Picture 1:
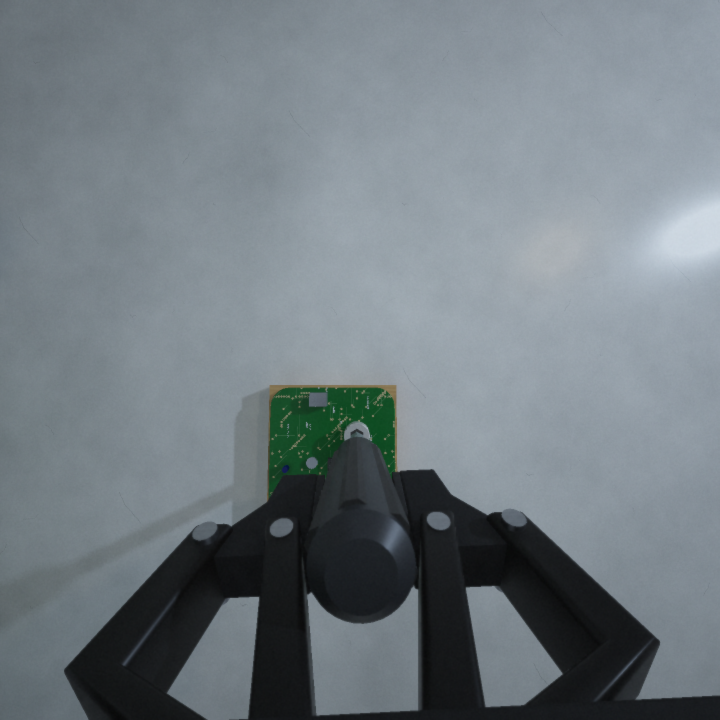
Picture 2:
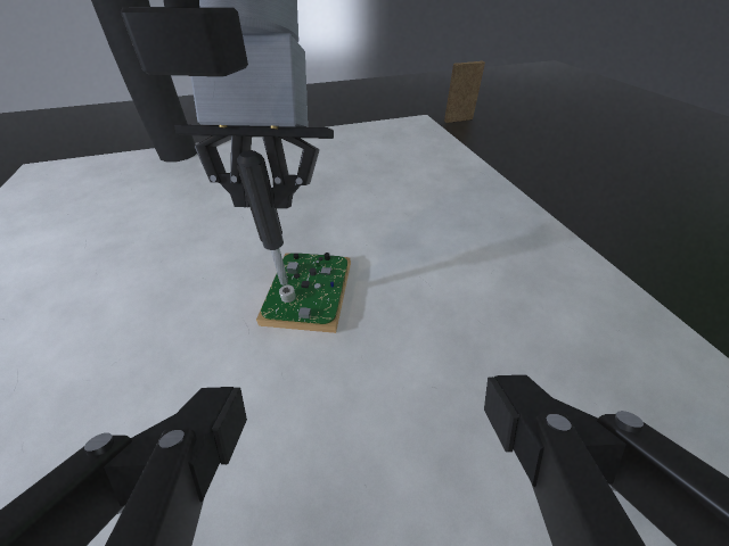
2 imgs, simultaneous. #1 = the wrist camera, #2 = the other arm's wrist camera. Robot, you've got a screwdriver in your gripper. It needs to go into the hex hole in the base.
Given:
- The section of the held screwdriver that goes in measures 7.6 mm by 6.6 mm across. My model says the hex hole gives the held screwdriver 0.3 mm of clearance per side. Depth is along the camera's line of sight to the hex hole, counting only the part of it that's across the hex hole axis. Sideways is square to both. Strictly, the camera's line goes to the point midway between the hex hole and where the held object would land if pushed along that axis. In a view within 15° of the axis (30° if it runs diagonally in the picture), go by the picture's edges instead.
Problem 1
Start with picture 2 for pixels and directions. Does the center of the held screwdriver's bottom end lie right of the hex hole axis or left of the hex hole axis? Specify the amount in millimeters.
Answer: 0.1 mm left

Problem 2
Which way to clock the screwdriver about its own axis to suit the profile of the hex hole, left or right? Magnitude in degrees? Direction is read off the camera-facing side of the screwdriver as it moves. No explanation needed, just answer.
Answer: 2 deg left

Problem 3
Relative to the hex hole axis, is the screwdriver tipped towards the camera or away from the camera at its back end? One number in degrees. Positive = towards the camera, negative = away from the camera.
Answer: 0
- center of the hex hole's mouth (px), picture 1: [356, 436]
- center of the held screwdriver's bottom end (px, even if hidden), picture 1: [356, 439]
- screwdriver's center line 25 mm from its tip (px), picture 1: [357, 448]
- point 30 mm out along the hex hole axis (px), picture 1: [357, 446]
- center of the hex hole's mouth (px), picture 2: [286, 290]
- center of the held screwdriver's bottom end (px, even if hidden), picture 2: [284, 282]
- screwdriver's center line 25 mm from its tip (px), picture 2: [279, 263]
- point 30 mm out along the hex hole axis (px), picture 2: [280, 267]
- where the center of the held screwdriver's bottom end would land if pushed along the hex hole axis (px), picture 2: [286, 290]
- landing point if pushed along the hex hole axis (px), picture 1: [356, 436]
